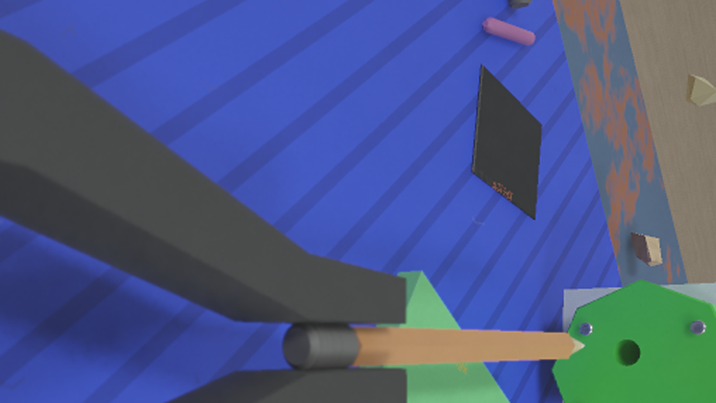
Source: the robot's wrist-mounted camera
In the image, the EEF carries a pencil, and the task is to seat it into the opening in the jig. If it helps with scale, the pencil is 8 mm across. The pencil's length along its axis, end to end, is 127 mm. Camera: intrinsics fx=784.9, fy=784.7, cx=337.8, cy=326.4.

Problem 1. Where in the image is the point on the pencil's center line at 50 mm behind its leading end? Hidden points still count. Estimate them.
(506, 345)
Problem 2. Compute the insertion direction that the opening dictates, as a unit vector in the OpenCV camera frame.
[0.61, 0.07, 0.79]
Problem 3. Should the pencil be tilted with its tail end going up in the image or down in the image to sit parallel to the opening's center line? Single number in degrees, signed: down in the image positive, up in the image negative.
-3
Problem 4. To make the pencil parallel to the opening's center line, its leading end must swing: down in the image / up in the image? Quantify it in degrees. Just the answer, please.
Down, 3 deg
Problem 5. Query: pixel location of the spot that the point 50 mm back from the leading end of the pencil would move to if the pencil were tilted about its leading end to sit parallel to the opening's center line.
(507, 335)
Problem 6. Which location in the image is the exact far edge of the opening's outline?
(613, 350)
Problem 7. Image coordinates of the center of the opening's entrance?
(626, 352)
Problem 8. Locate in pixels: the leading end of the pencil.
(583, 345)
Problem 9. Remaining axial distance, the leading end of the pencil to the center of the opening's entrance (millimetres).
39.7 mm
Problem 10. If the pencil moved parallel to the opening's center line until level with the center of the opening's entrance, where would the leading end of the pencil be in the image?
(626, 351)
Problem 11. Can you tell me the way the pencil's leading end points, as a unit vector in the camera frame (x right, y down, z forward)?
[0.61, 0.02, 0.79]
